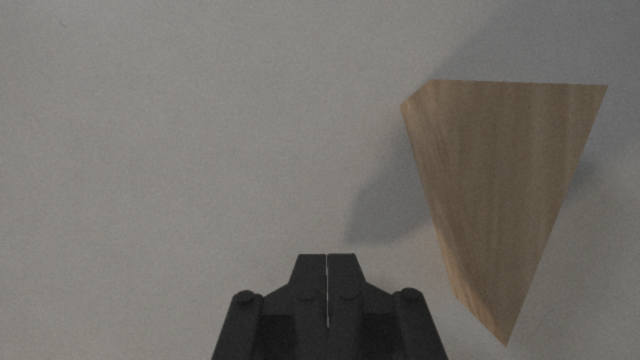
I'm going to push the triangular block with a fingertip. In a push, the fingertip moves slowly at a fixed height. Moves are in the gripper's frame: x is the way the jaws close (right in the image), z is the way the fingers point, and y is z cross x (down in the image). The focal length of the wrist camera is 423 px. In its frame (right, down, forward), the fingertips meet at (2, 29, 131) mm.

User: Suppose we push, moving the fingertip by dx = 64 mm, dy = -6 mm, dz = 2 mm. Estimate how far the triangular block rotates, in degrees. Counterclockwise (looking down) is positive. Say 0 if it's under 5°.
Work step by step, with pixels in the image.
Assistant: The push goes from (327, 274) to (535, 249).
In the image, it goes mostly right.
The center of mass is at (482, 170). Projected to the push's height, it's at (474, 170).
The push's line passes below the center of mass.
Pushing right, below the center of mass, turns it counterclockwise.
Answer: 54
